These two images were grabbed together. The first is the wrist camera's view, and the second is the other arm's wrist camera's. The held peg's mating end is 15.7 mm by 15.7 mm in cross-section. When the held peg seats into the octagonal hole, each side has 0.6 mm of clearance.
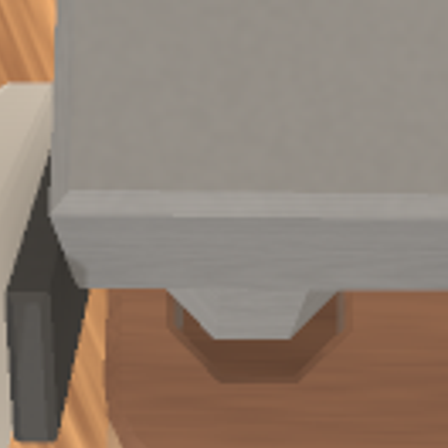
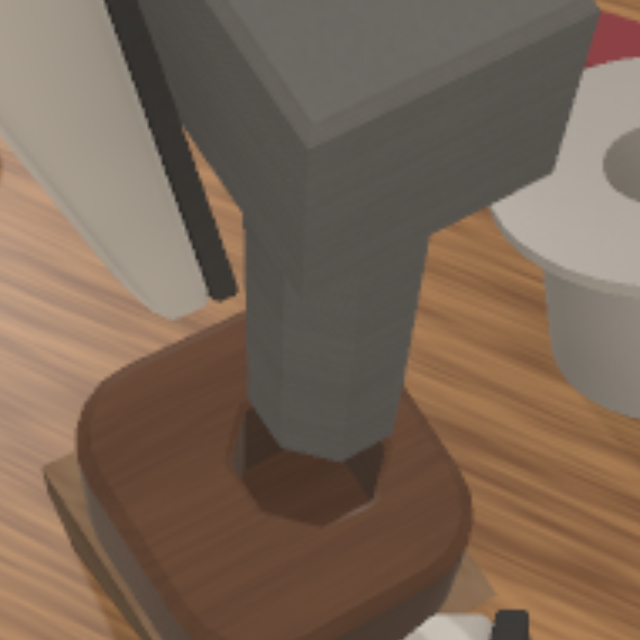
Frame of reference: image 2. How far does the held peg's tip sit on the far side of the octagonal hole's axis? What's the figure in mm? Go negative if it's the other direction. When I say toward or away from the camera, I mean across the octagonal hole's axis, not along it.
-0.1
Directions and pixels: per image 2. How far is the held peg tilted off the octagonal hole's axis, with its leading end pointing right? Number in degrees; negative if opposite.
1.2
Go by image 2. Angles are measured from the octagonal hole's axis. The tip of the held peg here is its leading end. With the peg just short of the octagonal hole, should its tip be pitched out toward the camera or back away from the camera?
Out toward the camera
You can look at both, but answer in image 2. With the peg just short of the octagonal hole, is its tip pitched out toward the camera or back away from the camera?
Back away from the camera
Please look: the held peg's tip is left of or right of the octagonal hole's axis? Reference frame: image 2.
right
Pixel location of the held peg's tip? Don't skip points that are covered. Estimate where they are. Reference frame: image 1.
[252, 252]
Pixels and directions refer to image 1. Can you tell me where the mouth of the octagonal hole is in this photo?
[260, 289]
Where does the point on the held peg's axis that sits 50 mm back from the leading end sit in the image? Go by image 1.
[278, 112]
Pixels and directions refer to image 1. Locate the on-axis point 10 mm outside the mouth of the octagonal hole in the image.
[260, 274]
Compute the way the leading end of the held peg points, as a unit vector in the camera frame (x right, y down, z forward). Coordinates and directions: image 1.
[-0.08, 0.22, 0.97]
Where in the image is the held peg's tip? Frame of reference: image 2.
[326, 390]
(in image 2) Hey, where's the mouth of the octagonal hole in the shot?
[309, 453]
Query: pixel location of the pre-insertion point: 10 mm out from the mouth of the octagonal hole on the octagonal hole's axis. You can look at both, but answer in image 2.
[313, 418]
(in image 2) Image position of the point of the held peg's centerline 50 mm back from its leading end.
[346, 145]
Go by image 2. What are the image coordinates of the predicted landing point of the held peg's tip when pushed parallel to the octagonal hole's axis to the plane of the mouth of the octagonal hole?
[318, 455]
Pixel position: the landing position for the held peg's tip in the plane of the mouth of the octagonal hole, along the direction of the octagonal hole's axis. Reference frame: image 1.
[252, 282]
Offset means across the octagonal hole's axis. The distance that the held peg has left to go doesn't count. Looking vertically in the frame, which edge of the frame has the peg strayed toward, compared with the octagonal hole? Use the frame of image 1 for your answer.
The top edge
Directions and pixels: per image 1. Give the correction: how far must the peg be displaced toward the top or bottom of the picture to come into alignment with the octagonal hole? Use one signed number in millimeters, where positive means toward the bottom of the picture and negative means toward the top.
+0.8 mm
